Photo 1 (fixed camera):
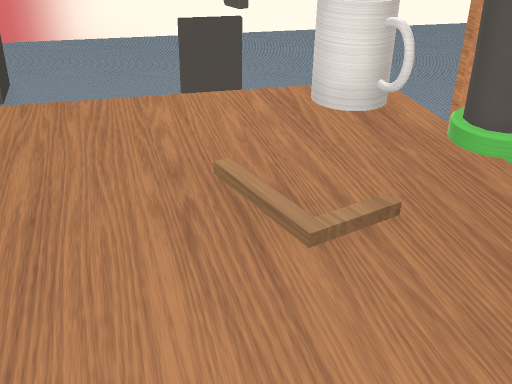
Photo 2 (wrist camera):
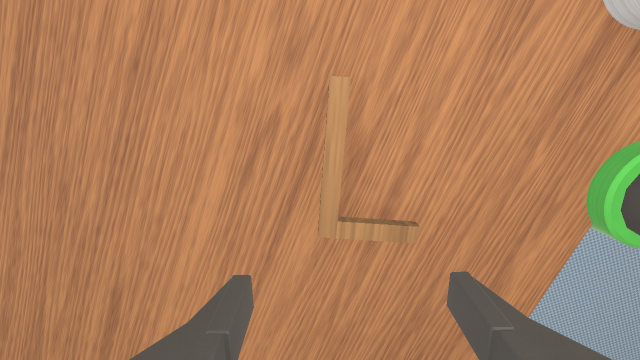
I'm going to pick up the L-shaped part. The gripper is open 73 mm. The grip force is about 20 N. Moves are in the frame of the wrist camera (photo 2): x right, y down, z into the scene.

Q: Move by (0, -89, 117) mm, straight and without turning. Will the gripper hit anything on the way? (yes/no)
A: no

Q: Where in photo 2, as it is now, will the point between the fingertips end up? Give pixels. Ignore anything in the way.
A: (335, 116)

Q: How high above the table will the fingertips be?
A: 15 mm
